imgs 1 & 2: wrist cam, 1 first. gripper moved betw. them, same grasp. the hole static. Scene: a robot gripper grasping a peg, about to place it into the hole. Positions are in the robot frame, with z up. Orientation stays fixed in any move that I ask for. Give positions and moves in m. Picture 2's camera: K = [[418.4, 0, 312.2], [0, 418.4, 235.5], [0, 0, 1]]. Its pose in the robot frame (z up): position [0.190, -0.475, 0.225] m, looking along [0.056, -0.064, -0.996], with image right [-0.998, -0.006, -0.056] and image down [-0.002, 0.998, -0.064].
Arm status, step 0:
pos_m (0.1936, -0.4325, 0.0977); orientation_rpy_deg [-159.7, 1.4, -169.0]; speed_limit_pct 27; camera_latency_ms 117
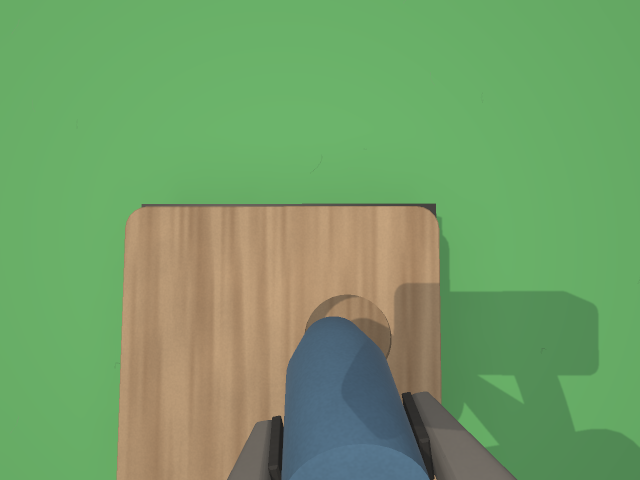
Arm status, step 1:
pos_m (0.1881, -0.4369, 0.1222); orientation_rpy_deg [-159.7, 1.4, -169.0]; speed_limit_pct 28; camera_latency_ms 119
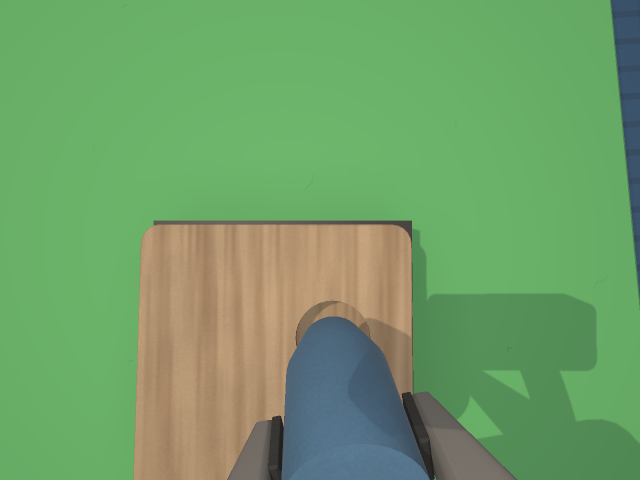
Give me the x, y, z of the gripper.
(0.1881, -0.4369, 0.1222)

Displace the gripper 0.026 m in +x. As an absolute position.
(0.2141, -0.4369, 0.1222)
